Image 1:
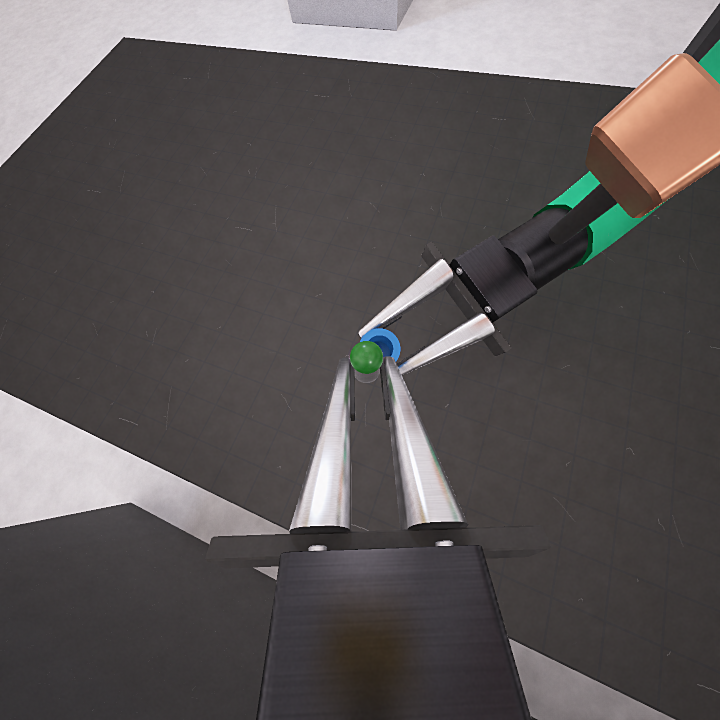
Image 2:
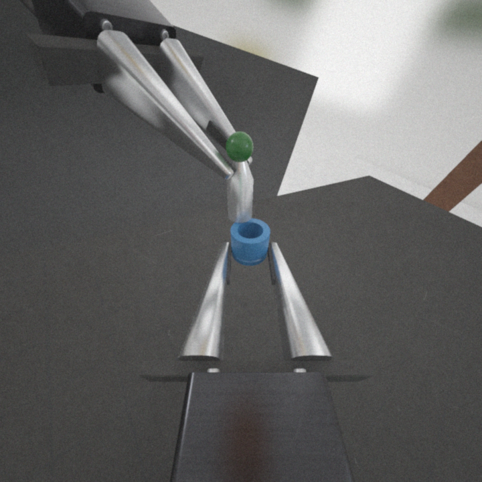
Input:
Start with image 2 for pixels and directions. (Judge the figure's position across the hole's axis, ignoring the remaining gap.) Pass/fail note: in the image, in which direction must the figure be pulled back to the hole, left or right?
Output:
Right

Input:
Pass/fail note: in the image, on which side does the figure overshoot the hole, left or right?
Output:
Left

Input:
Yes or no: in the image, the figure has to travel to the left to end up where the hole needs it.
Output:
No

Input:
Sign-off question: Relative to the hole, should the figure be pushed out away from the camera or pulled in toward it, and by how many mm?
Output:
In toward the camera, 15 mm

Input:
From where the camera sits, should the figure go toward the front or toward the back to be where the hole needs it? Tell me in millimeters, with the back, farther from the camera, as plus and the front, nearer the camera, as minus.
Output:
-15 mm

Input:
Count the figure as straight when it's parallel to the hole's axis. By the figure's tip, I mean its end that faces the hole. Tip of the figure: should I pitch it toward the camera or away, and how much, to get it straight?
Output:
Away, 2°

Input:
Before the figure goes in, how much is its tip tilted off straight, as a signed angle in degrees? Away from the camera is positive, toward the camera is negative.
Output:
-2°

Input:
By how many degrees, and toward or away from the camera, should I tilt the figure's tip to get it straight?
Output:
2 degrees, away from the camera.
